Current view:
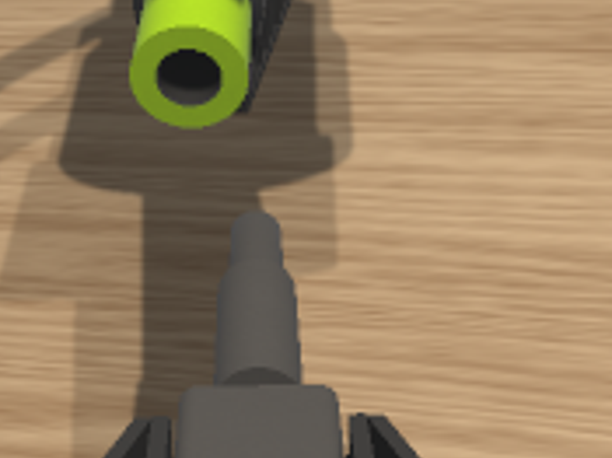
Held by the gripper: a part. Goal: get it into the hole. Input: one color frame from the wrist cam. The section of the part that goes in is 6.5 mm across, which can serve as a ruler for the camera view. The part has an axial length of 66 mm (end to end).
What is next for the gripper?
Tilt the part's back end 11° away from the camera, pivoting on its leading end. Move the part 9.7 mm left and 21.0 mm towards the camera. Then slide it straight in.
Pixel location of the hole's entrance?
(188, 78)
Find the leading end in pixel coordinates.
(255, 232)
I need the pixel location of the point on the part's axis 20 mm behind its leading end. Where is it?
(257, 315)
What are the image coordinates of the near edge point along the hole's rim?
(190, 51)
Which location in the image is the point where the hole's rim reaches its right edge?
(219, 80)
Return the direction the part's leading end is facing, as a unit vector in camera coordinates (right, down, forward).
[0.00, -0.35, 0.94]
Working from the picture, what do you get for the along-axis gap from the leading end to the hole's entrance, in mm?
2.2
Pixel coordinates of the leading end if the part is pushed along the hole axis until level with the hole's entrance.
(256, 221)
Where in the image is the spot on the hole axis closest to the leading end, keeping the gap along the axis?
(187, 87)
